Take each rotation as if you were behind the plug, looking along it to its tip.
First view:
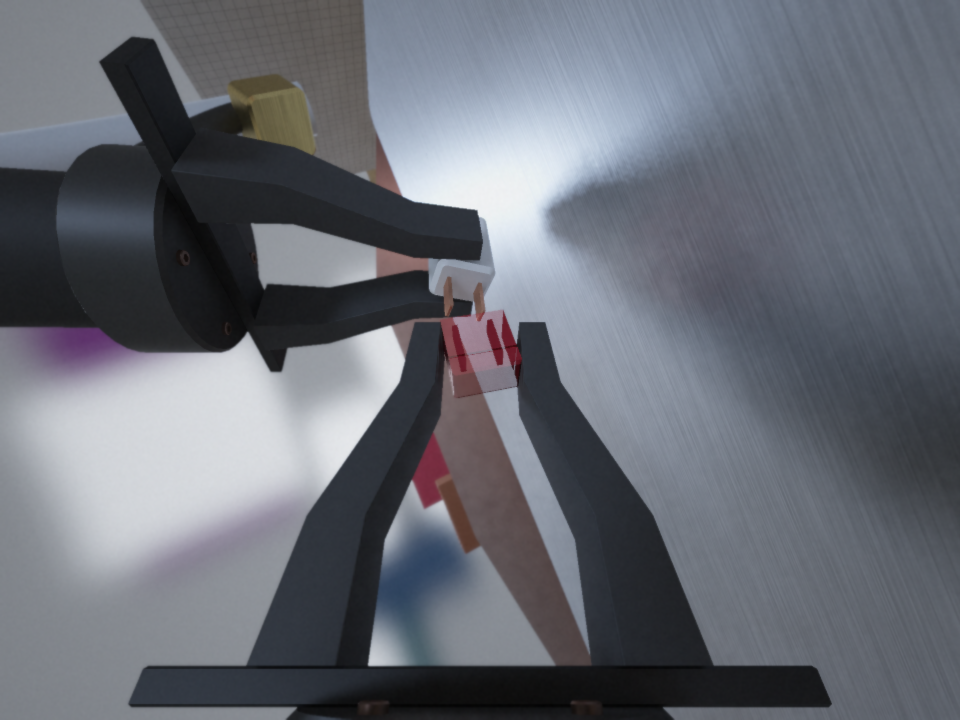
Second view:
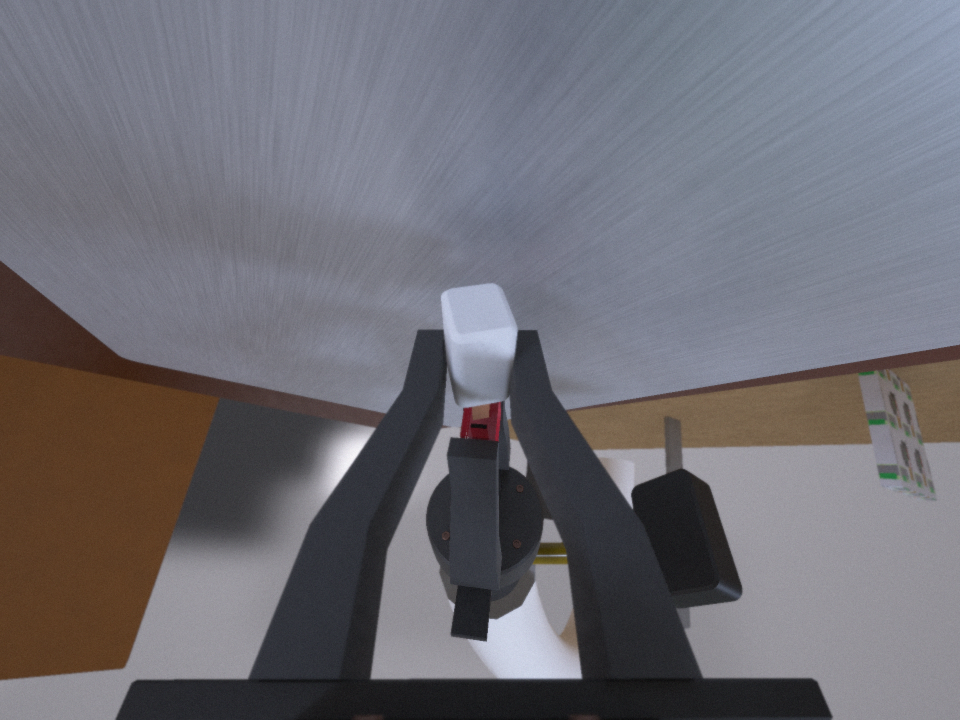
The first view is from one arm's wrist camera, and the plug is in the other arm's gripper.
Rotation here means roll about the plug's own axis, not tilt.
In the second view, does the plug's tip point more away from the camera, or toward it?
away
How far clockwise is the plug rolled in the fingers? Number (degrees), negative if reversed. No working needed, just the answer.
-12
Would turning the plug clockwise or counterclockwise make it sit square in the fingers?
clockwise
